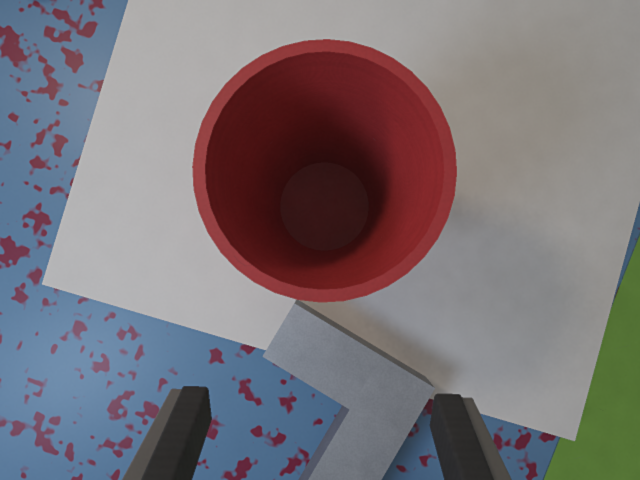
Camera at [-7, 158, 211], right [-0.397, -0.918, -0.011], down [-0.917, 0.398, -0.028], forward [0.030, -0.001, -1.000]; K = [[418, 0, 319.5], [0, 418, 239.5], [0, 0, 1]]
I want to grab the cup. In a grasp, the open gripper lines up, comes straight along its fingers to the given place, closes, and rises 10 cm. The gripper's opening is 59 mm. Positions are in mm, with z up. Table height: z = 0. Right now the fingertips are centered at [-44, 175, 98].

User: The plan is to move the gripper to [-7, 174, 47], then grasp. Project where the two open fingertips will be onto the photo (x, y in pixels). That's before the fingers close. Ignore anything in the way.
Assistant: [211, 266] and [361, 270]

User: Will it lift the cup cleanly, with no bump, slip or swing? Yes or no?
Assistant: No
